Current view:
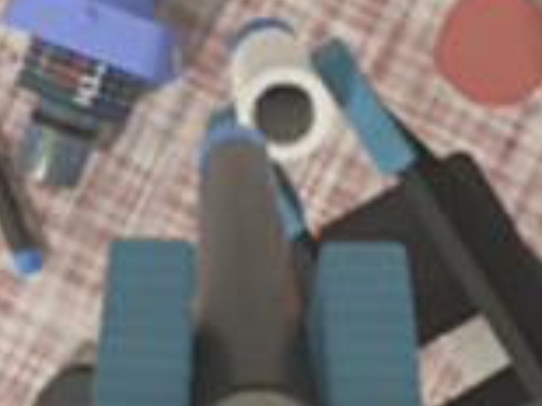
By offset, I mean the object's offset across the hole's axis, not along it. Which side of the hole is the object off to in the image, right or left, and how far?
Left, 9 mm

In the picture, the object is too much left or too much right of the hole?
Too much left
